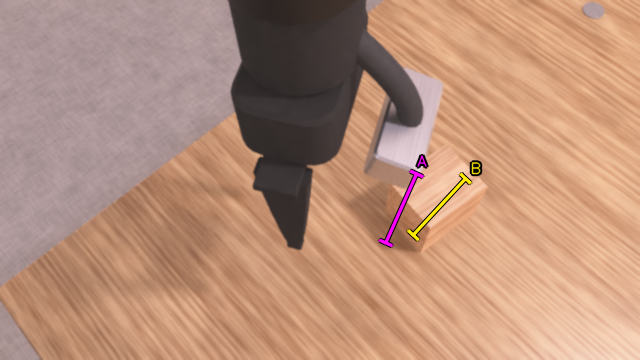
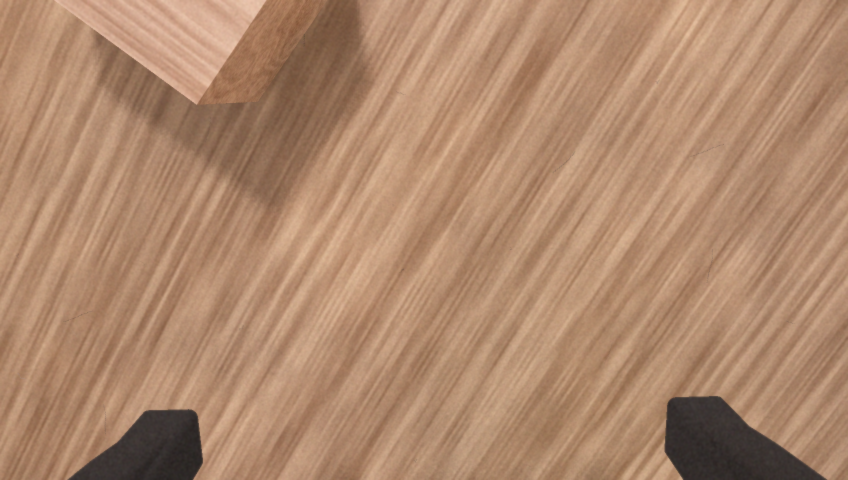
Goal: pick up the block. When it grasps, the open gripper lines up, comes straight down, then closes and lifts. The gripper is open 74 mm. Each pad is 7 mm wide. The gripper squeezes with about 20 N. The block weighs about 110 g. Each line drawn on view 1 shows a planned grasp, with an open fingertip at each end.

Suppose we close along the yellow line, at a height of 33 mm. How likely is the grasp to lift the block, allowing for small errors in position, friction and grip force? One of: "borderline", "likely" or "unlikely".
likely

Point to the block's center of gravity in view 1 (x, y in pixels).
(433, 199)
